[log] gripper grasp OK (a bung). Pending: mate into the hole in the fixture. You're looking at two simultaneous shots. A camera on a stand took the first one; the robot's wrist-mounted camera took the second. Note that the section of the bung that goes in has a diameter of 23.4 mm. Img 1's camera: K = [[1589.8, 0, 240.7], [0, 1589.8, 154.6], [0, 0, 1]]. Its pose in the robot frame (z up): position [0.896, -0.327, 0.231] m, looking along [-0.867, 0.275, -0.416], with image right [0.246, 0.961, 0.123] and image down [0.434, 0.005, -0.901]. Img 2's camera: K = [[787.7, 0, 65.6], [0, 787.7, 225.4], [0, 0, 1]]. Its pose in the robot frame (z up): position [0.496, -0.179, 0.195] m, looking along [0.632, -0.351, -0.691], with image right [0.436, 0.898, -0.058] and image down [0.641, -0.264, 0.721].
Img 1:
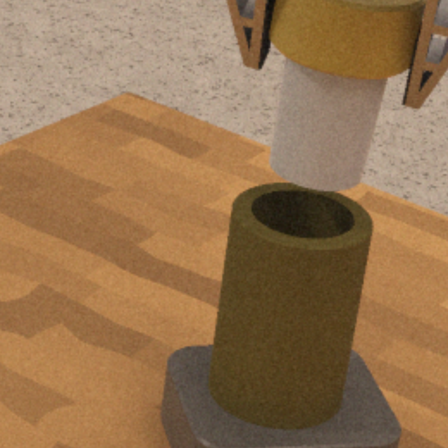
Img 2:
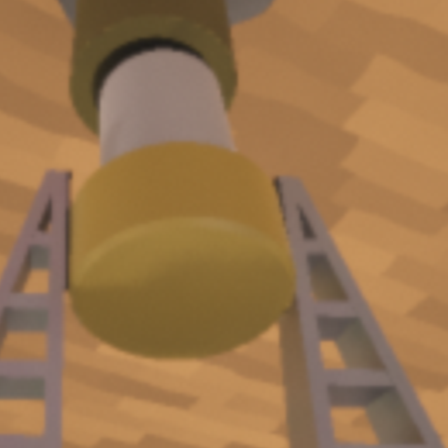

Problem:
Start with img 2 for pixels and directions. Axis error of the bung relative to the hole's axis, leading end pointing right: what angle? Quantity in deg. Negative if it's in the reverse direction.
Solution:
-3
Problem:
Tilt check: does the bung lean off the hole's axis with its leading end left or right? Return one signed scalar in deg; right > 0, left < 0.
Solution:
-3
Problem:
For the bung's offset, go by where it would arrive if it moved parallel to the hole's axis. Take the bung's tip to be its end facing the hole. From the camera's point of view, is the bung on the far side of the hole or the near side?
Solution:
The near side
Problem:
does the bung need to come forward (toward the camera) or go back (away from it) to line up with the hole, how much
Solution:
back, 4.6 mm
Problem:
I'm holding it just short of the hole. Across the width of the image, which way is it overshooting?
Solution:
To the right.
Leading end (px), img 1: [315, 168]
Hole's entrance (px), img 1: [302, 213]
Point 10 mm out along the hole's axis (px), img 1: [309, 175]
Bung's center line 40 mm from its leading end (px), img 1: [349, 9]
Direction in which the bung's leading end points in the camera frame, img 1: [-0.17, 0.89, 0.43]
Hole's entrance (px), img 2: [152, 89]
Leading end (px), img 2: [159, 100]
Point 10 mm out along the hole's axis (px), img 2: [153, 121]
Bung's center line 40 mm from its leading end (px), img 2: [178, 263]
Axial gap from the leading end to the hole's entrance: 9.8 mm
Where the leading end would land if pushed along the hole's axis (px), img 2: [158, 69]
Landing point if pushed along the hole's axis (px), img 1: [309, 206]
